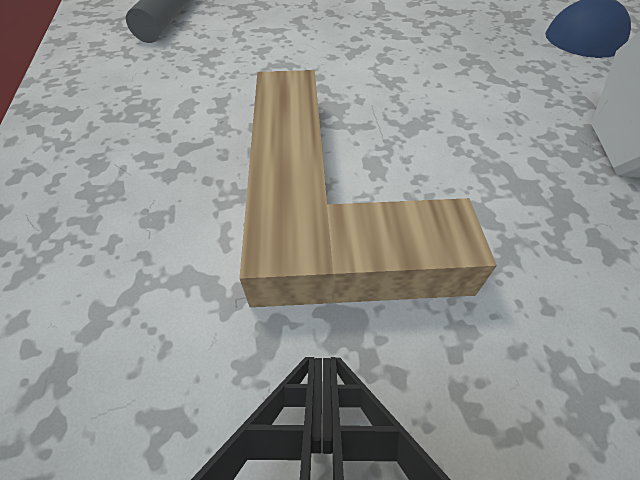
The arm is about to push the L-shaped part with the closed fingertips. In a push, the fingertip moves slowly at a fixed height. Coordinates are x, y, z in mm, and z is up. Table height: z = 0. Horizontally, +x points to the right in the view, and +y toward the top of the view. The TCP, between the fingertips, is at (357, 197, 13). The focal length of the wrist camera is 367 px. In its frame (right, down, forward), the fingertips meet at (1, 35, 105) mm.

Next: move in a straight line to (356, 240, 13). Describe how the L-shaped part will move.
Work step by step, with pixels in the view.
The push goes from (322, 363) to (318, 241).
In the view, it goes mostly up.
The center of mass is at (317, 189). Projected to the push's height, it's at (317, 183).
The push's line passes through the center of mass.
Pushing up, through the center of mass, slides it with almost no turn.
Answer: It slides along with almost no turn.
